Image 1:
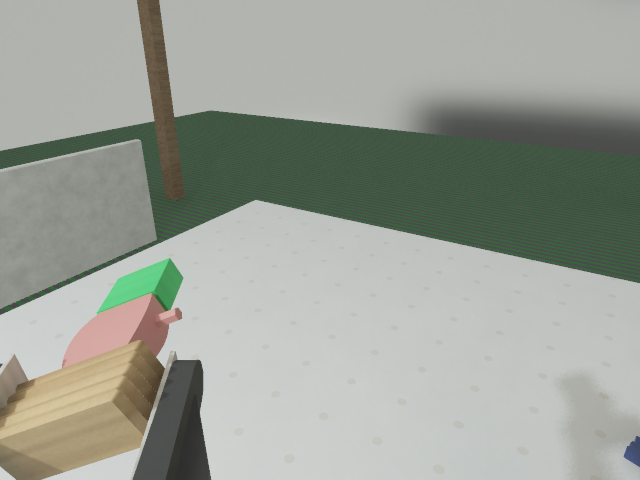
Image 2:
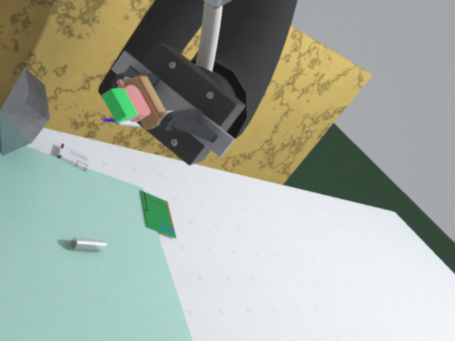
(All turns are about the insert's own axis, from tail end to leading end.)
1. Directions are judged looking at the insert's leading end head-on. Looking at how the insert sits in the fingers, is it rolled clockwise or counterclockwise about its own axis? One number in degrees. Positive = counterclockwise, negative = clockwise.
-23
